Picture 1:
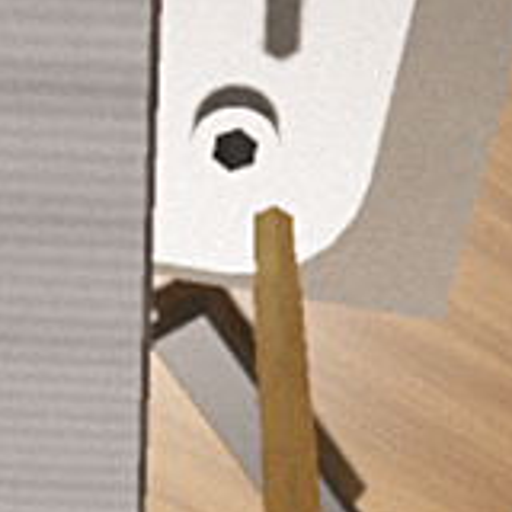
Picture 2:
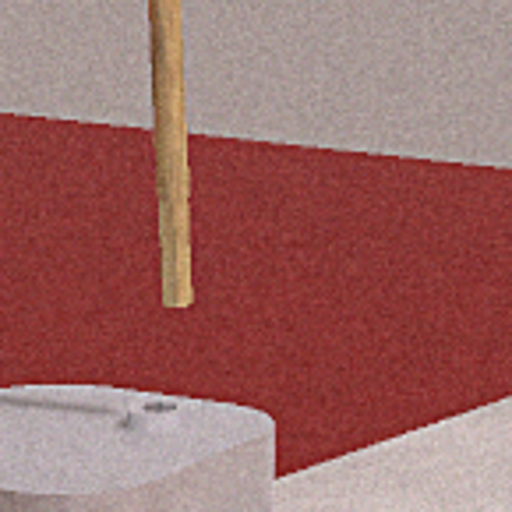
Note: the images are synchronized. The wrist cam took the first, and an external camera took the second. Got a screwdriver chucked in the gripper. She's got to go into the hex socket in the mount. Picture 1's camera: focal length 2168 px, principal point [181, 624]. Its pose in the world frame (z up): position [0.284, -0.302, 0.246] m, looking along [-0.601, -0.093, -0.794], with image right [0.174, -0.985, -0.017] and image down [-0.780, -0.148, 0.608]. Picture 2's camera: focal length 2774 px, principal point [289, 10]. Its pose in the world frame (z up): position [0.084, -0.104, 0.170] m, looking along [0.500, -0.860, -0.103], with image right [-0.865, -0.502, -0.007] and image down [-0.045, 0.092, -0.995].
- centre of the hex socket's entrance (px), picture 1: [234, 150]
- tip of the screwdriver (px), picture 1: [272, 223]
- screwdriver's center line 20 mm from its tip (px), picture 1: [282, 371]
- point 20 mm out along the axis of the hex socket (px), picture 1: [235, 292]
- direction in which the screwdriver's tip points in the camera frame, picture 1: [0.01, -0.58, 0.82]
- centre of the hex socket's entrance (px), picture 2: [159, 407]
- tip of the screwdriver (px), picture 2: [177, 305]
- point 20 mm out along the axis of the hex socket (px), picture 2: [156, 192]
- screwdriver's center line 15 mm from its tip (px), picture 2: [170, 144]
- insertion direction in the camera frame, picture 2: [0.01, 0.99, 0.10]
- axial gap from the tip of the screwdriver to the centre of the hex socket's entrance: 9.1 mm
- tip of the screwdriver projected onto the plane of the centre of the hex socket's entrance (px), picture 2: [178, 402]
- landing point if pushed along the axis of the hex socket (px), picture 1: [270, 162]
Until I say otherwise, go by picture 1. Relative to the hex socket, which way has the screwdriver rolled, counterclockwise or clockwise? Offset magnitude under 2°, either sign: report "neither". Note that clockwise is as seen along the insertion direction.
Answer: counterclockwise
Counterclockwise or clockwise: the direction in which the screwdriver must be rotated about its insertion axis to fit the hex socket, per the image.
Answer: clockwise
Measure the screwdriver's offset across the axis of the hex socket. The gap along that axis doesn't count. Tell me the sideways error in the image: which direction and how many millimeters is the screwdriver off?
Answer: Right, 2.4 mm
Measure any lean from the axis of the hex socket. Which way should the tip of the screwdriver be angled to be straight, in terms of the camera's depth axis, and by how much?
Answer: Toward the camera, 2°
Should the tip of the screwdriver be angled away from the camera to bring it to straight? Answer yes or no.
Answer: no
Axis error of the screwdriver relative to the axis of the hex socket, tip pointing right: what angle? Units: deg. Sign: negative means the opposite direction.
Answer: -1
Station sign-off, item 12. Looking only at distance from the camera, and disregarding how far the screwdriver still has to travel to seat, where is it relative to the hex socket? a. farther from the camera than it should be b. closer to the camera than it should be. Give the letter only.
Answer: a
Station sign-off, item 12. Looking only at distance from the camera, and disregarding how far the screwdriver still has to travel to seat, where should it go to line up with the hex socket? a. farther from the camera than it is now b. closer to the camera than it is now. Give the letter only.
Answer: b
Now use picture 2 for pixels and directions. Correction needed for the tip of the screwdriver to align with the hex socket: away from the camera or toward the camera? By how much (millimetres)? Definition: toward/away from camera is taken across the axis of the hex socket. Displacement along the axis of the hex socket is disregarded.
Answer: toward, 1.9 mm
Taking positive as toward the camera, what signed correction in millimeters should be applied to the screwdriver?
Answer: +1.9 mm
